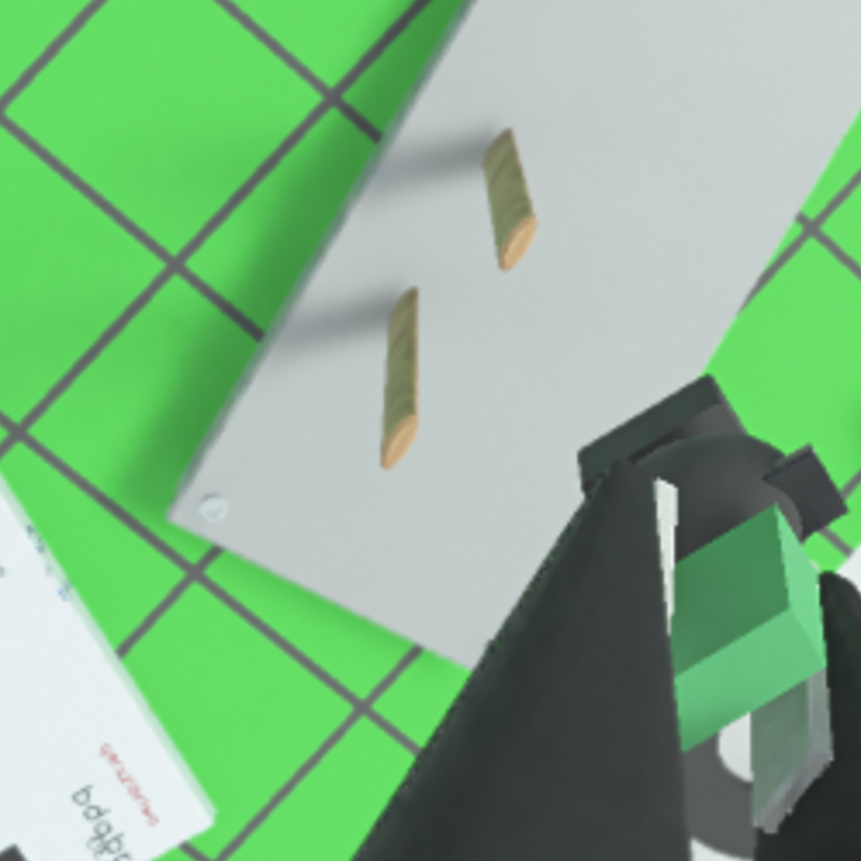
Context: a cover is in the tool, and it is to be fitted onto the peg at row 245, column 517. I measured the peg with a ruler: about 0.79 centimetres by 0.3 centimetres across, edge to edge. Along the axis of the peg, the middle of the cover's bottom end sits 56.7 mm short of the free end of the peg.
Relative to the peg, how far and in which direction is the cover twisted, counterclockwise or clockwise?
It's twisted 28.7° clockwise.

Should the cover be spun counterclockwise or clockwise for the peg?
Counterclockwise

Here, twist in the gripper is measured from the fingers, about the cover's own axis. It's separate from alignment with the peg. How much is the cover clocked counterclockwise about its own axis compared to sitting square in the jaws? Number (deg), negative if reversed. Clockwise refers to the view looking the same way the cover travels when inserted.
-28.7

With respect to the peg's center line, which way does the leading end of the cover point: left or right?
right

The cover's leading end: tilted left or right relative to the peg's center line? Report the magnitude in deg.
right, 2.1 deg

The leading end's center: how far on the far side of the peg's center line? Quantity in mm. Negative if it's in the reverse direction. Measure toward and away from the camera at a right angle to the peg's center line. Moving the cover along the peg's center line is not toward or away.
9.5

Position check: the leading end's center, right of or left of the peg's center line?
right

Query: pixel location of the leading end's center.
(668, 453)

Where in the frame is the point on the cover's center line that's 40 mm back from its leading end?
(718, 644)

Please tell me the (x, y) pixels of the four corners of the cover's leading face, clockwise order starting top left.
(573, 451), (710, 369), (762, 455), (627, 536)

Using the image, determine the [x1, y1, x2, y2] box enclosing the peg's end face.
[503, 222, 532, 267]

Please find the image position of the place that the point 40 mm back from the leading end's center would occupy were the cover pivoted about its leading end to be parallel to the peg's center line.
(738, 641)

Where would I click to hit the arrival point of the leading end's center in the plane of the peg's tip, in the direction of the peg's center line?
(610, 294)
